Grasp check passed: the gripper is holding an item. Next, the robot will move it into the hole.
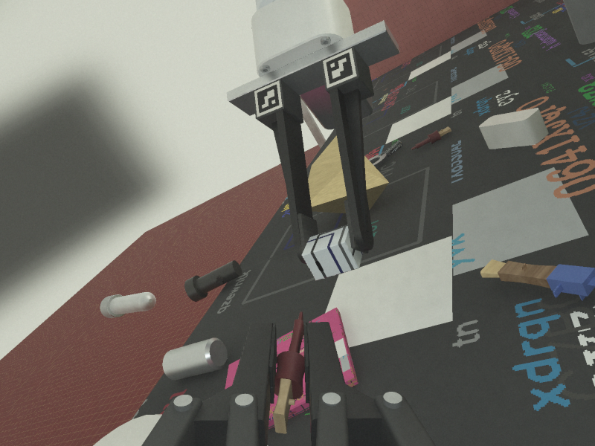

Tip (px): (301, 315)
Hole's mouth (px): (319, 266)
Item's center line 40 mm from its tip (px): (280, 420)
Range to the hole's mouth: 20.6 cm
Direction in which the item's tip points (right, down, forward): [0.17, -0.63, 0.76]
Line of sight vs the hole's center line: 36 deg
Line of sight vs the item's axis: 51 deg
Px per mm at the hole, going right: 2.3
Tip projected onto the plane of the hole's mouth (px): (323, 257)
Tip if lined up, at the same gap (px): (297, 325)
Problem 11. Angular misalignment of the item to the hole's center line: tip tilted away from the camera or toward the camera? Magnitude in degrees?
Toward, 9 deg
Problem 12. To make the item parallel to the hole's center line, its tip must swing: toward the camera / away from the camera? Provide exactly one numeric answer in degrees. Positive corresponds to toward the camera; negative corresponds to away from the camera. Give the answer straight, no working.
-9
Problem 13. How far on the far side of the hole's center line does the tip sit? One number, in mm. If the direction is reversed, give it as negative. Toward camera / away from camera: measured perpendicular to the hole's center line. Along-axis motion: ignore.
-5
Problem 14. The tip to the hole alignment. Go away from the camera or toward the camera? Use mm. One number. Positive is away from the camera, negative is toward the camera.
+5
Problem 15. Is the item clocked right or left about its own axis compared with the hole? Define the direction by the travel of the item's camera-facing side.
Right
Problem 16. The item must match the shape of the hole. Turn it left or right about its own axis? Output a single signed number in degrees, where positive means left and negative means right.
+27
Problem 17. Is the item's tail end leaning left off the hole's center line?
No
